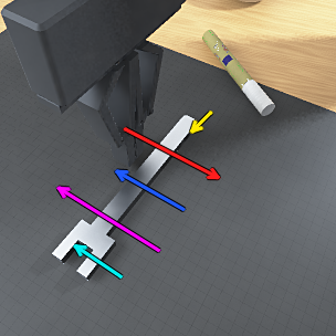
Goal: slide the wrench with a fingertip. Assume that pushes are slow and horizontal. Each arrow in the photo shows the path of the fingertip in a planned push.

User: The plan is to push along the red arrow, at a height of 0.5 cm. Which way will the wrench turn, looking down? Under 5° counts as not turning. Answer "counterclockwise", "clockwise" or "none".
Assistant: clockwise
